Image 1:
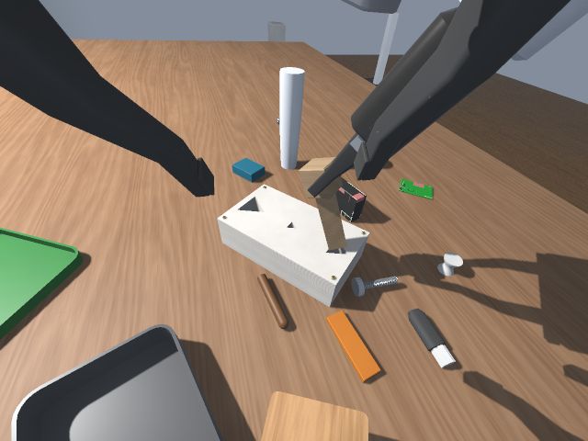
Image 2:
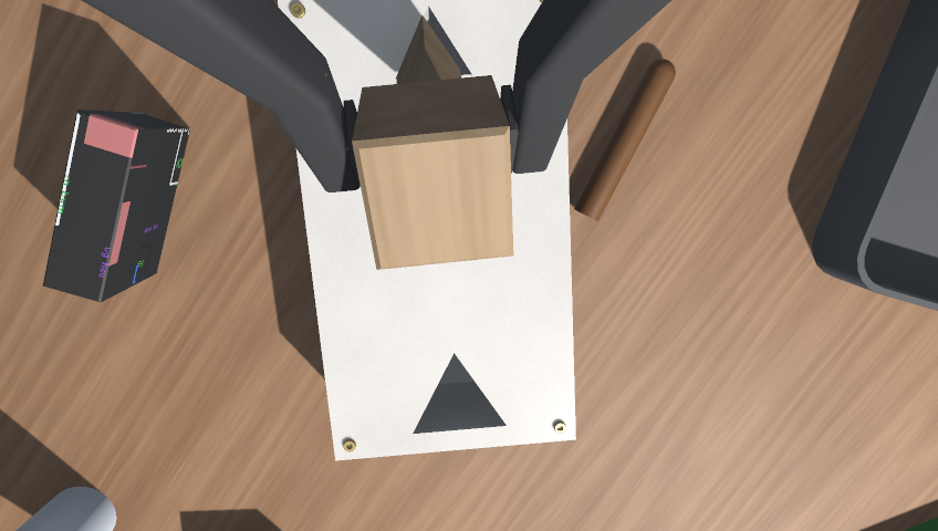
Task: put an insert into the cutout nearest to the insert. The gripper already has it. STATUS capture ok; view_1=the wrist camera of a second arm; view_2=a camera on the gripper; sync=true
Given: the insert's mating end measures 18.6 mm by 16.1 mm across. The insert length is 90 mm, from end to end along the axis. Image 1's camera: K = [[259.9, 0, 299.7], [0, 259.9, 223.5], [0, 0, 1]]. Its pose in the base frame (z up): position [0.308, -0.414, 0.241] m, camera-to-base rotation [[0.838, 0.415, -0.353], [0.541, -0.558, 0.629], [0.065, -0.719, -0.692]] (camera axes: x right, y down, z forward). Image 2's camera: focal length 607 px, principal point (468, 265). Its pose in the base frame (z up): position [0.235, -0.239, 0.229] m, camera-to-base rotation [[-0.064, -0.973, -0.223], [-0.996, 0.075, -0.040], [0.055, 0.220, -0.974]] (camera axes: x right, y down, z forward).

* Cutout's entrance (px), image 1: (336, 248)
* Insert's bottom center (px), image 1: (337, 245)
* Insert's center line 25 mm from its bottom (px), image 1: (332, 225)
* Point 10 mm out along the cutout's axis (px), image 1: (338, 242)
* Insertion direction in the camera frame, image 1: [-0.06, 0.72, 0.69]
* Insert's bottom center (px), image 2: (426, 53)
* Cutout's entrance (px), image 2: (431, 53)
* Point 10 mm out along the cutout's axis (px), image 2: (431, 49)
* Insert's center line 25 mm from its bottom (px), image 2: (428, 81)
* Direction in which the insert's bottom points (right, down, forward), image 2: [-0.08, -0.57, 0.82]
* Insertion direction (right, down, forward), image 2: [-0.06, -0.22, 0.97]
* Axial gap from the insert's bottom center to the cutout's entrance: 3.2 mm
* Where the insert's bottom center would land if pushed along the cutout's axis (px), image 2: (426, 54)
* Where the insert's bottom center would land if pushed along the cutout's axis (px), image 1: (337, 247)
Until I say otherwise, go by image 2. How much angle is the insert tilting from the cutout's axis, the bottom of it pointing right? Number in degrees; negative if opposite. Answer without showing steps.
-2
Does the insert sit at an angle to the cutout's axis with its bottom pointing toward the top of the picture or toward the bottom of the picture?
Up
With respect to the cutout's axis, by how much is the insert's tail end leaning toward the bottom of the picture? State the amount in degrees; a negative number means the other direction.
22
